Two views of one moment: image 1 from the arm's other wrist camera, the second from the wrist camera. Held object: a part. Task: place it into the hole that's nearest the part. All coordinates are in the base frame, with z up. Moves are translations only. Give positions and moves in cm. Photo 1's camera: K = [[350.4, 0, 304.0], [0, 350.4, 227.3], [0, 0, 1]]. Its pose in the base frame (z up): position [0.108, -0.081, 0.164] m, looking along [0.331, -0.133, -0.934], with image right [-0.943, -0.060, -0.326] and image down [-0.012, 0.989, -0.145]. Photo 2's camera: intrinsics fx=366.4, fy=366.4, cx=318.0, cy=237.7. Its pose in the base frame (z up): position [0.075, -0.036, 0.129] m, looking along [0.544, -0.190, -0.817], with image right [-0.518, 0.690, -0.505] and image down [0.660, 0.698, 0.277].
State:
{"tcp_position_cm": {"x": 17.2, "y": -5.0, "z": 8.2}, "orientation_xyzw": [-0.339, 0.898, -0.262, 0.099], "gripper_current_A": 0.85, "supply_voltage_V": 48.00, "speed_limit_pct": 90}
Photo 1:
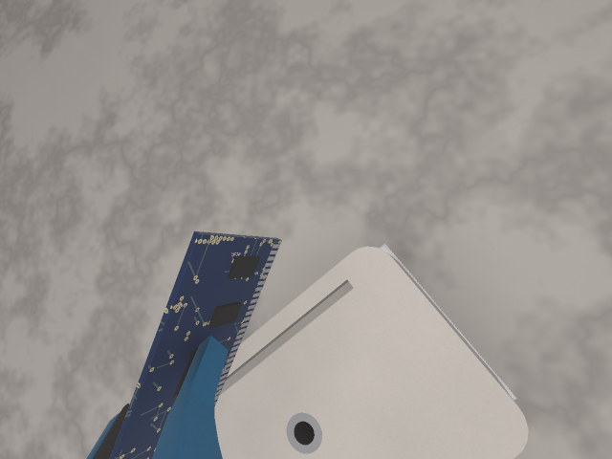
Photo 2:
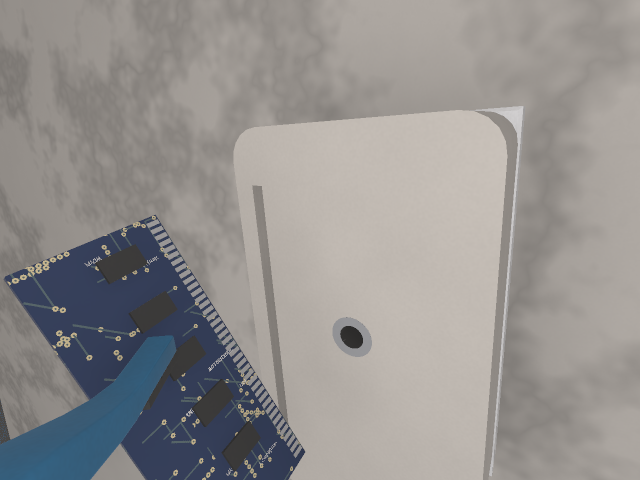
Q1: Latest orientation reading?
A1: [-0.339, 0.898, -0.262, 0.099]
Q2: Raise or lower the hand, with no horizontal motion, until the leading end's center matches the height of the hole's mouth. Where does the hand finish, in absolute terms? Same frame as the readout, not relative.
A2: {"x": 17.2, "y": -5.0, "z": 6.7}
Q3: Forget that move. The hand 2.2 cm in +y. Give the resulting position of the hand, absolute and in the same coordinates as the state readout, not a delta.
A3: {"x": 17.2, "y": -2.8, "z": 8.2}
